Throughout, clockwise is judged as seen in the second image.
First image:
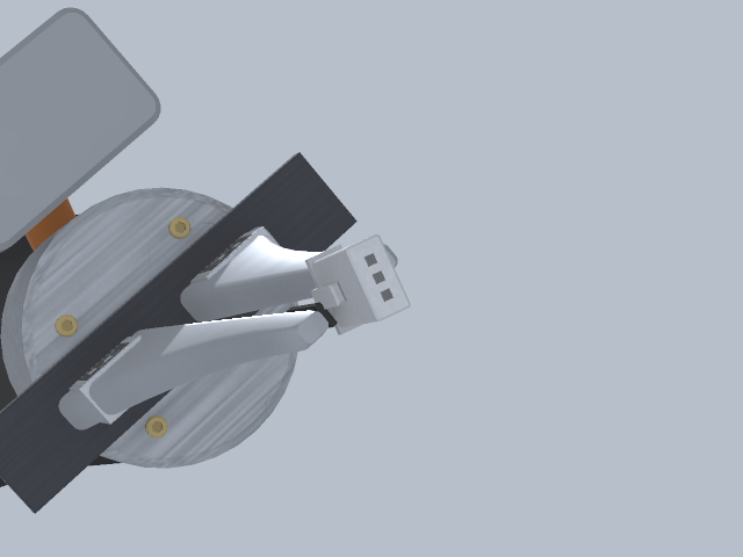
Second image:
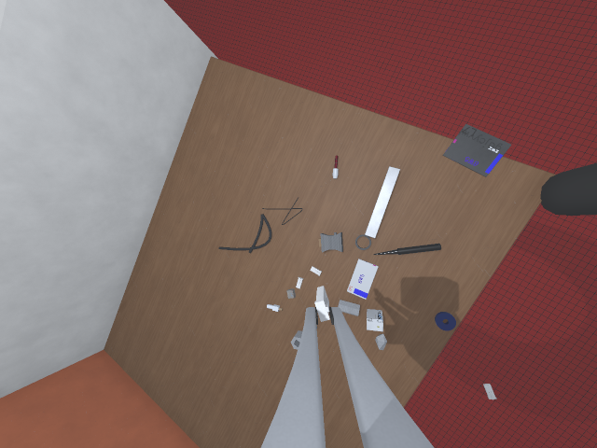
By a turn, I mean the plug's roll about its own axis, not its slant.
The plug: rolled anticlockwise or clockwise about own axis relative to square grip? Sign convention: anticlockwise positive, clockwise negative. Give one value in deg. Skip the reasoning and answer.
17
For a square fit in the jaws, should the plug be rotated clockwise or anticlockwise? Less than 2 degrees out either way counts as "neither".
Clockwise
